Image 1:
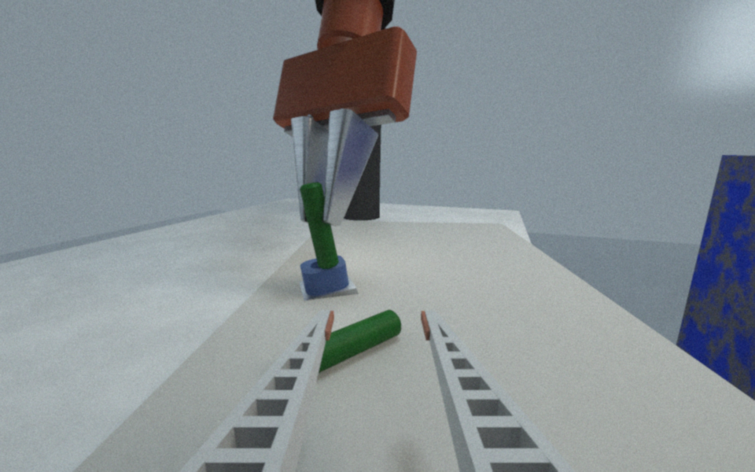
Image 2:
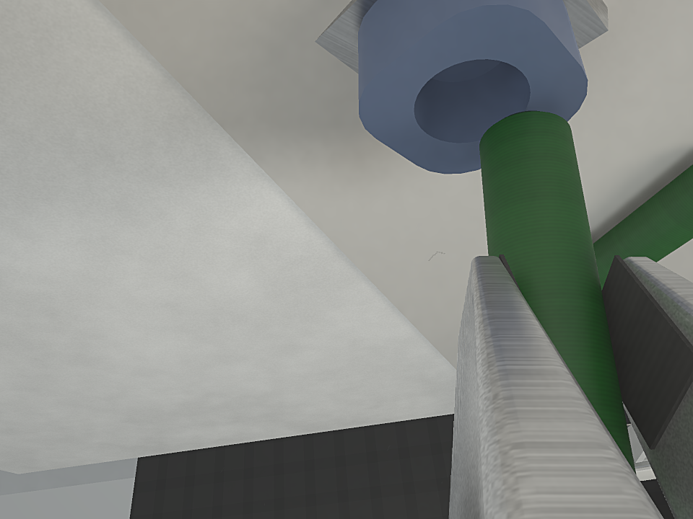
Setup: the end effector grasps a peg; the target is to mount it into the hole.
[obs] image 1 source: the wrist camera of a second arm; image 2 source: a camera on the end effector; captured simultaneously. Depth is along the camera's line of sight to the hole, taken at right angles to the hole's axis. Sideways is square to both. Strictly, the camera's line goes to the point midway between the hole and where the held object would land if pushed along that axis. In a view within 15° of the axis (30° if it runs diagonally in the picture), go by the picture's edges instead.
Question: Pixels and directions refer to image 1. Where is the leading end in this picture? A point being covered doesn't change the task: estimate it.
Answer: (329, 265)

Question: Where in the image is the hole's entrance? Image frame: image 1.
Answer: (322, 263)

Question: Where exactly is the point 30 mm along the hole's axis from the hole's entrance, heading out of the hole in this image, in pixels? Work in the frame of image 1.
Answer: (317, 230)

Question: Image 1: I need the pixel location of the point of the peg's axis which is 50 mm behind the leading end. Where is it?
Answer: (315, 208)

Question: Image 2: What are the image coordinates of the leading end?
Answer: (523, 134)

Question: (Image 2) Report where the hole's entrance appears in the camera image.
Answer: (470, 105)

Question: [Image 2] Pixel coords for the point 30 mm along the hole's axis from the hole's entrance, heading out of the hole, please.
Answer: (490, 239)

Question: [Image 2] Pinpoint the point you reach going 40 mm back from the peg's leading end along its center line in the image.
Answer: (548, 320)

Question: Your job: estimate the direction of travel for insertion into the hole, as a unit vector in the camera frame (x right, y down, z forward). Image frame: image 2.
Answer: [0.01, -0.89, 0.46]

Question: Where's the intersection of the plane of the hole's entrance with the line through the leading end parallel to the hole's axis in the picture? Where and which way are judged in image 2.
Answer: (522, 128)

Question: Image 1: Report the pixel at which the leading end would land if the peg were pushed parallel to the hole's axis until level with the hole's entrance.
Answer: (329, 267)

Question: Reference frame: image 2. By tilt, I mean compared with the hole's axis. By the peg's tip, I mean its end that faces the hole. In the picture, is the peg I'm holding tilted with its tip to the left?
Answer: No

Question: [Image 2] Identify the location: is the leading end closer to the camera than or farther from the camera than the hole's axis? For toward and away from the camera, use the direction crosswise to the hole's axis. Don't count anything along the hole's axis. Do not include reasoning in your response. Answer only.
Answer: Farther
